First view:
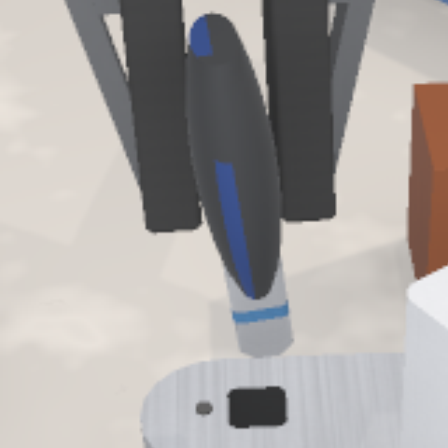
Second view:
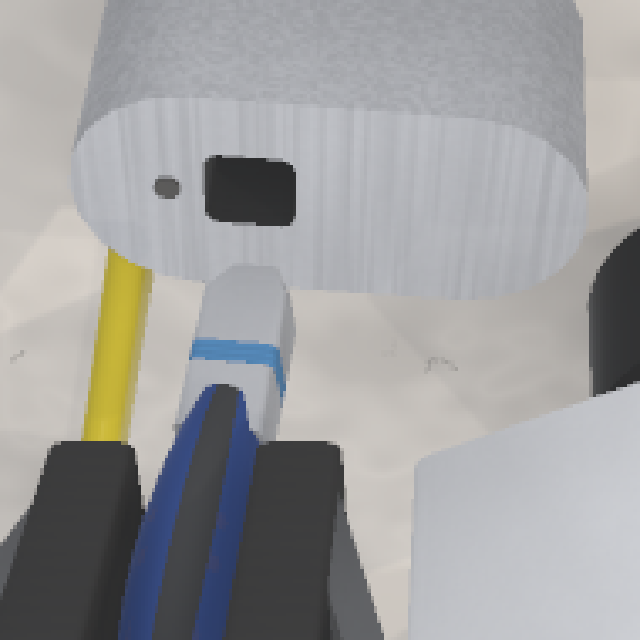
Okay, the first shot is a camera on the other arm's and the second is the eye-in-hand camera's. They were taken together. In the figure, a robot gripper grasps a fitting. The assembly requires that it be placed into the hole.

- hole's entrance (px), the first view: (257, 407)
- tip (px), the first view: (266, 345)
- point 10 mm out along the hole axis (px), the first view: (253, 342)
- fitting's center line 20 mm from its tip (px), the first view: (244, 215)
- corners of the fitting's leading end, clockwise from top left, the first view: (249, 336), (279, 331), (283, 354), (253, 359)
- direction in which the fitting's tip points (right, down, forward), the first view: [0.02, 0.55, 0.83]
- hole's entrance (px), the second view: (250, 191)
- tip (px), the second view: (257, 279)
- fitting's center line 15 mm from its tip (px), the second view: (221, 454)
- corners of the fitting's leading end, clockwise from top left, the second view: (231, 263), (278, 267), (283, 294), (237, 291)
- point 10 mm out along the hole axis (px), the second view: (237, 286)
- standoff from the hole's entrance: 9 mm
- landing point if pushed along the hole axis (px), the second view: (268, 191)
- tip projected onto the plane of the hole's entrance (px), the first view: (269, 405)

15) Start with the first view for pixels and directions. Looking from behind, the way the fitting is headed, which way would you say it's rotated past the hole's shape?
Counterclockwise.

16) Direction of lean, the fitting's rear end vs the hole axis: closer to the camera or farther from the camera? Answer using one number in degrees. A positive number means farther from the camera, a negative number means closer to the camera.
-8

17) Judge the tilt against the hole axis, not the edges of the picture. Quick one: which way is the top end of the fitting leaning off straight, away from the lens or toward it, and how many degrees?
Toward the lens, 8°

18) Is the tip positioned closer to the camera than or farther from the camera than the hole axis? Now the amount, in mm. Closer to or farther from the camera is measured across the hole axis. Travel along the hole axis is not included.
0 mm

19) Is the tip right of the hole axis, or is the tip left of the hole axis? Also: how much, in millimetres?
1 mm right

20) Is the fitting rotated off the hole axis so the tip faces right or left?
right
